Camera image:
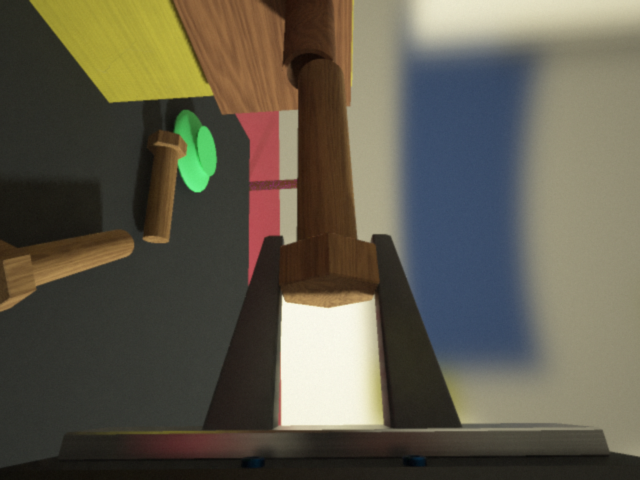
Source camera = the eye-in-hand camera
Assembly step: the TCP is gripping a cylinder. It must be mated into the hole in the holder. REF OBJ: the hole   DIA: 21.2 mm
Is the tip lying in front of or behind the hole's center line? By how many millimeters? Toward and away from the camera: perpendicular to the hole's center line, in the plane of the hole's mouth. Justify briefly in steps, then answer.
Tip at [321, 80], hole at [309, 74]
Gap along the axis ≈ 8.9 mm
Pushed straight in, it lands at [320, 66]
Its miss has a component of 7.3 px toward the viewer
Scale that way ≈ 1.92 px/mm
Offset = 7.3 / 1.92 = 3.8 mm
Final answer: 3.8 mm in front

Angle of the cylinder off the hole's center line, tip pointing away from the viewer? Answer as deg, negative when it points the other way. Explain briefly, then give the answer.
If it were straight, the cylinder would be seen about 39° from end-on
It's seen about 38° from end-on
Its tail end leans 39 - 38 = 1° toward the viewer, so its tip points away from the viewer
Final answer: 1

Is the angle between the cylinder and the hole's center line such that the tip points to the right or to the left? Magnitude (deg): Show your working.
Tip at [321, 80]
50 mm back along its center line: [324, 169]
If it were straight, that would be at [323, 171]
The difference has a component of 1.3 px to the right
At about 2.64 px/mm, that's 1.3 / 2.64 = 0.5 mm
Its tail end leans asin(0.5 / 50) = 1° that way, so its tip points to the left
Final answer: 1° left

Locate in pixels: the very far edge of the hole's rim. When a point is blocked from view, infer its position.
[310, 92]

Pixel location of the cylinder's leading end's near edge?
[321, 58]

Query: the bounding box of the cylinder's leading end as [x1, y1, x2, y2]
[298, 58, 344, 99]

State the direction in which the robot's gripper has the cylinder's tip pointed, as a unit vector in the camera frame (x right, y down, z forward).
[-0.02, -0.89, 0.46]

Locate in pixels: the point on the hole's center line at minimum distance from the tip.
[309, 87]

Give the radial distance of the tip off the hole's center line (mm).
6.5
